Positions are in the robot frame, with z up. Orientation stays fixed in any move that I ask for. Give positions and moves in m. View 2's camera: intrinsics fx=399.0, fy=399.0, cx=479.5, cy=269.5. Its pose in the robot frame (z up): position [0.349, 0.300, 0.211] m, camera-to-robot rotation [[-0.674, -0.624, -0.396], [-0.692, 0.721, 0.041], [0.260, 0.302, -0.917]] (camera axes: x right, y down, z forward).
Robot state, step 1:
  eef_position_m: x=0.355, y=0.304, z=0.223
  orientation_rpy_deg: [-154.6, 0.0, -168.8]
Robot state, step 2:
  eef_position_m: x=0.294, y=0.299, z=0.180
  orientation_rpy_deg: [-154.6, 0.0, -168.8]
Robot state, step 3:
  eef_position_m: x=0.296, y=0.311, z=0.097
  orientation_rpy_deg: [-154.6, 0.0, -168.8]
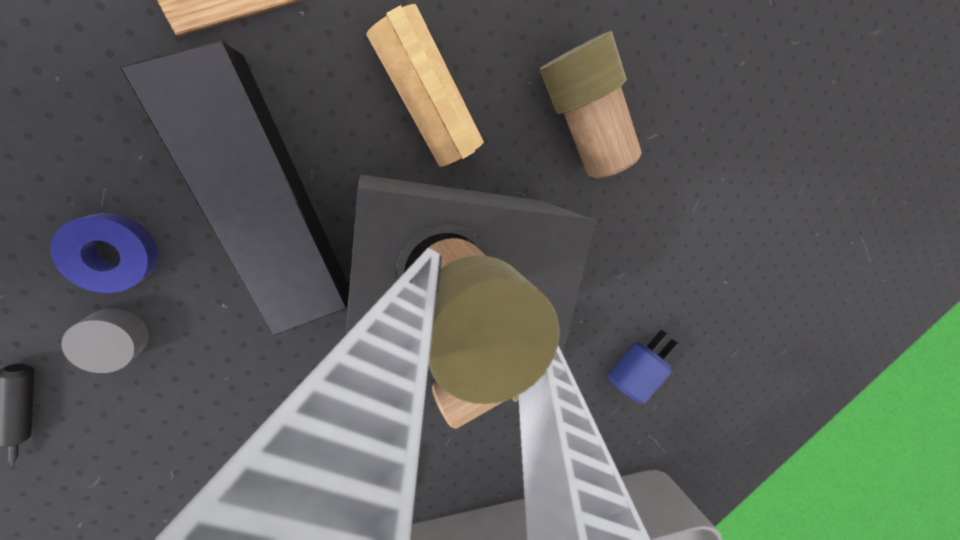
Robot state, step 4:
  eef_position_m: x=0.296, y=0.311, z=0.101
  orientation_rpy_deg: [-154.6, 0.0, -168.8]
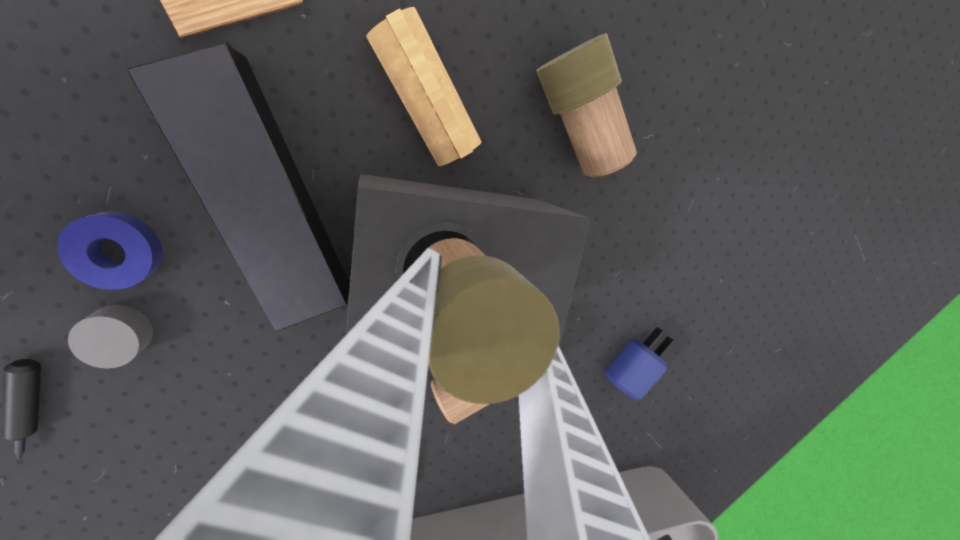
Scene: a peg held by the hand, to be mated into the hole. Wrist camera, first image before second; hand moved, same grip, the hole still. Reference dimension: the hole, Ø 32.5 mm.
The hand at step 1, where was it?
x=0.355, y=0.304, z=0.223
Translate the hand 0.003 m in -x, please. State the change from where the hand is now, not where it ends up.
x=-0.003, y=0.000, z=0.000
